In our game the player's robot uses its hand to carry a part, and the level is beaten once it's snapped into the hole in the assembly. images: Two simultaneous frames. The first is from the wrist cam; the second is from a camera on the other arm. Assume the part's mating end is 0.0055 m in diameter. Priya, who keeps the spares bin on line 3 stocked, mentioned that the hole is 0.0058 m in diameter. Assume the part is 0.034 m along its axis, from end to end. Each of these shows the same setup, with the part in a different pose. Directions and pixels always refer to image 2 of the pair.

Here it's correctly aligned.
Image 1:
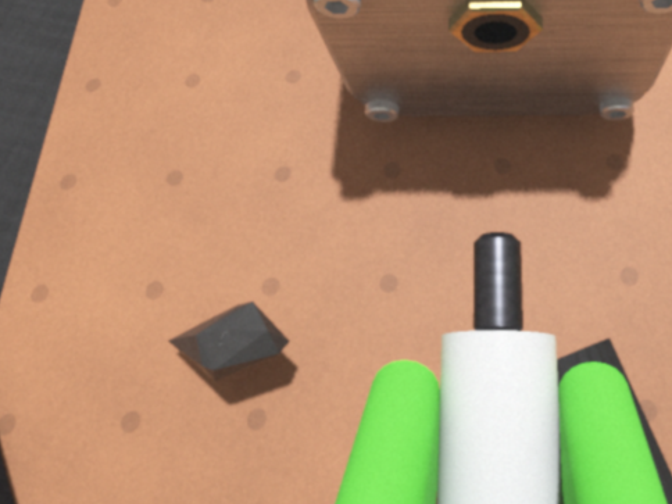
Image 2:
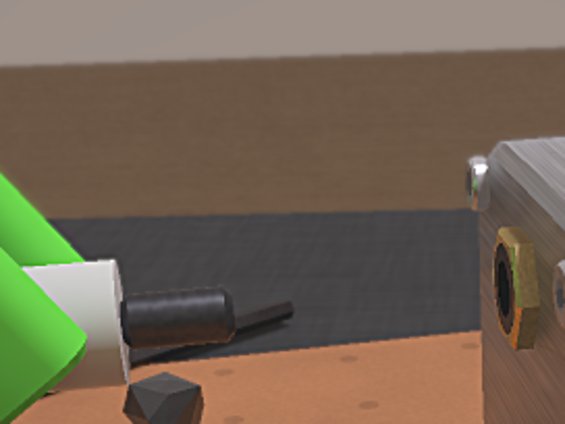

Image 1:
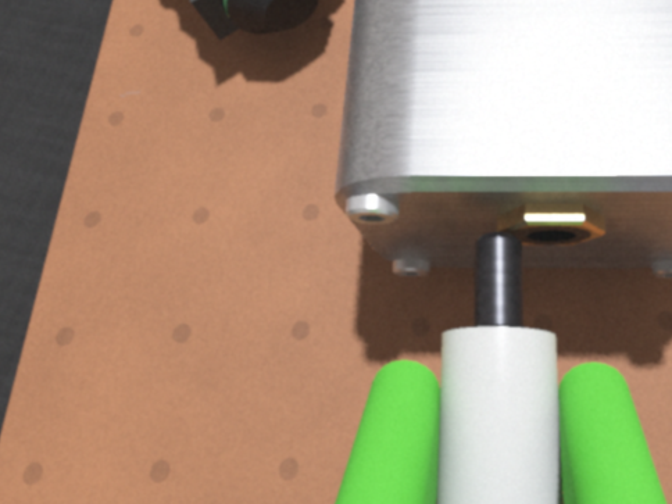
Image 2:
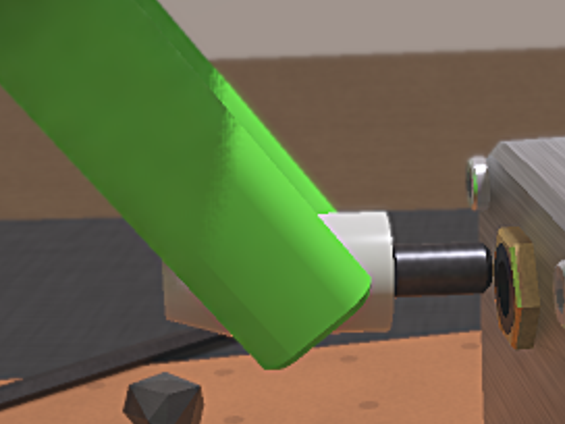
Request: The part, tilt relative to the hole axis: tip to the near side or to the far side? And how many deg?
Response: Far side, 0.6 degrees
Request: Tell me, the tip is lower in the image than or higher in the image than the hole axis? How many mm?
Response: Higher, 2.3 mm
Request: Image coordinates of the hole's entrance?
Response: (504, 288)
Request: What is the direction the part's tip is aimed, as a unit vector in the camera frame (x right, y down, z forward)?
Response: [0.99, -0.06, 0.13]

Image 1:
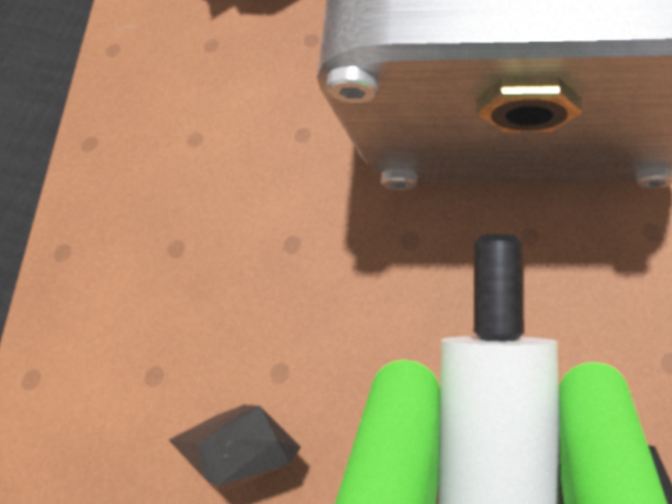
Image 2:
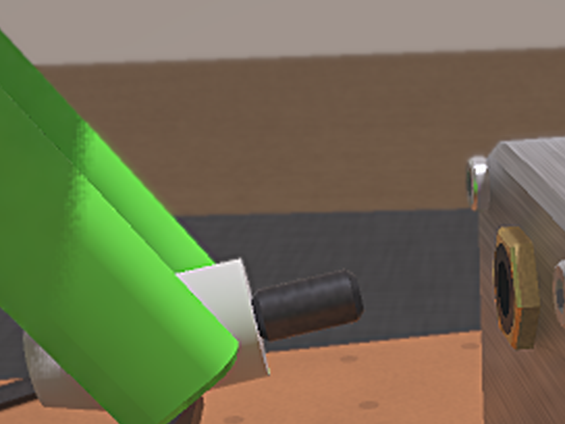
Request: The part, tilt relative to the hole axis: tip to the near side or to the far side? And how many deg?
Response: Near side, 3.1 degrees
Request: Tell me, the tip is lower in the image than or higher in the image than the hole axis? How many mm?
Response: Higher, 0.8 mm
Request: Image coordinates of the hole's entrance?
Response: (504, 288)
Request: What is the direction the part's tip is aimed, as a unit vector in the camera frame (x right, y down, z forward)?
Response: [0.97, -0.23, 0.05]

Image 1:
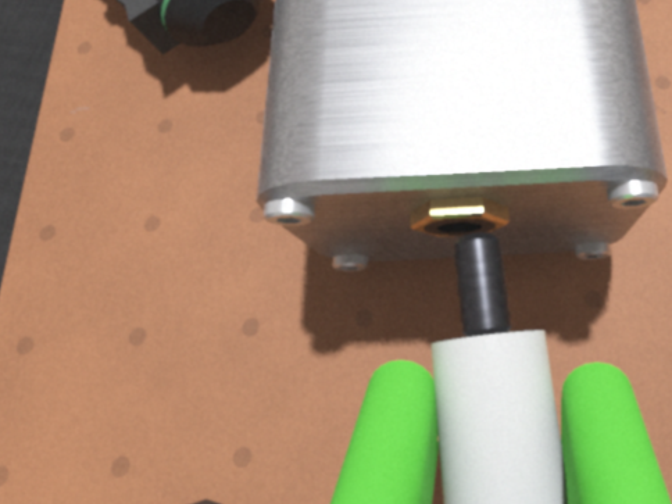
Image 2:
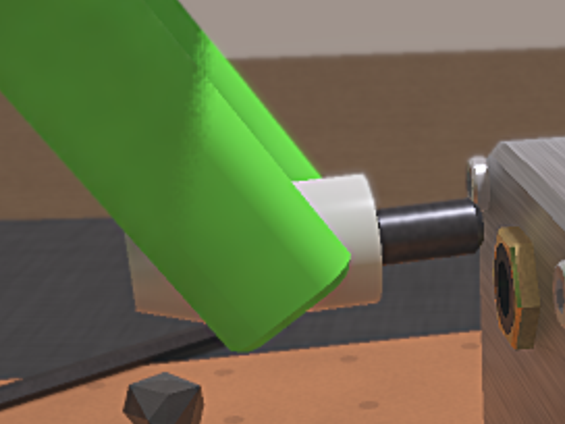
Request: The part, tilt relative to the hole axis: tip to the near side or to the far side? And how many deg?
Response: Far side, 3.3 degrees
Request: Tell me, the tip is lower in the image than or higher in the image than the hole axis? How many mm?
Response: Higher, 6.5 mm
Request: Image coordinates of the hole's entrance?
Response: (504, 288)
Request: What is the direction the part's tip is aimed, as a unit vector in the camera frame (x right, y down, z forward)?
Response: [0.97, -0.15, 0.17]

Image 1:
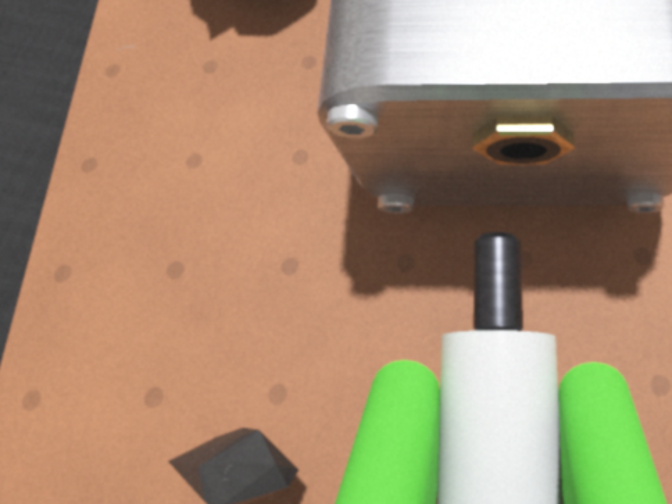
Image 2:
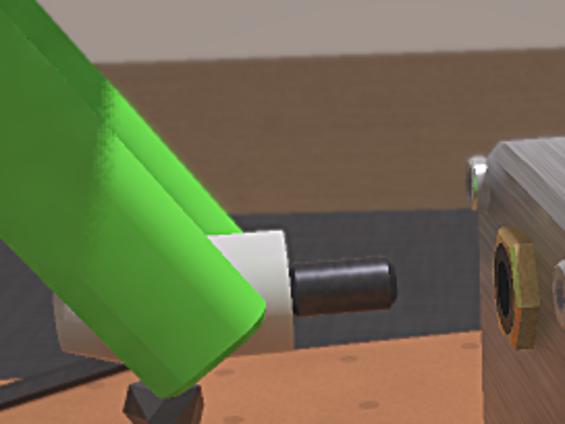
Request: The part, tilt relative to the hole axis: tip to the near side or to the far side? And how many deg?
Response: 0.0 degrees
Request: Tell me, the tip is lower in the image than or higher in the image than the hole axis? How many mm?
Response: Higher, 1.7 mm
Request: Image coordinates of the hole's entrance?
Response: (504, 288)
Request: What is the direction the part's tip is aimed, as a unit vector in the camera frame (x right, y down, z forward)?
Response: [0.99, -0.10, 0.12]
